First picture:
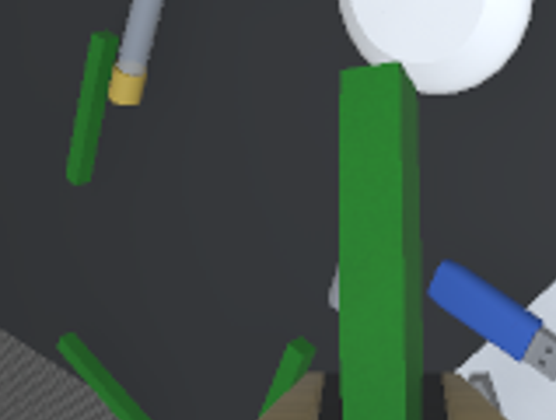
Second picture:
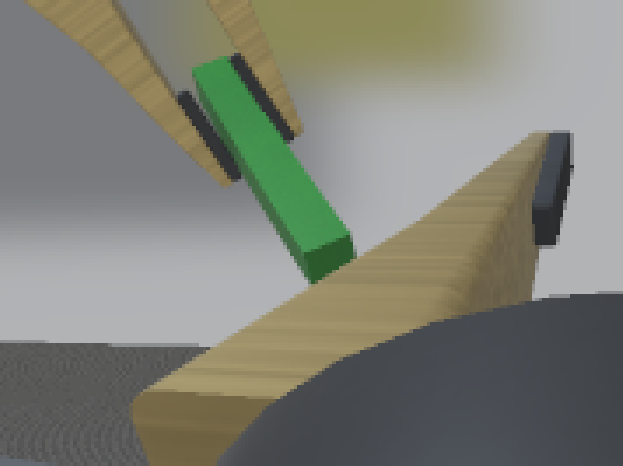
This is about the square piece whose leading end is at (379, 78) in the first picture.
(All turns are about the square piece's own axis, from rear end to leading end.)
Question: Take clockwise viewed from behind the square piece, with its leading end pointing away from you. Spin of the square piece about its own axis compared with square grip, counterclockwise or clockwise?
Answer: counterclockwise
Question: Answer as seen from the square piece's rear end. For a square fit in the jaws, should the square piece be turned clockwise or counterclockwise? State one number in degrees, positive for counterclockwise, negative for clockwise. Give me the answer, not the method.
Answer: -18
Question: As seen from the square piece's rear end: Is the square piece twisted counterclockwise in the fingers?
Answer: yes
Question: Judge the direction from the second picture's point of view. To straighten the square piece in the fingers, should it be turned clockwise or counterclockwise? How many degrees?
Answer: counterclockwise, 18 degrees
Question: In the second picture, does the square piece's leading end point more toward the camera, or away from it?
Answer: toward
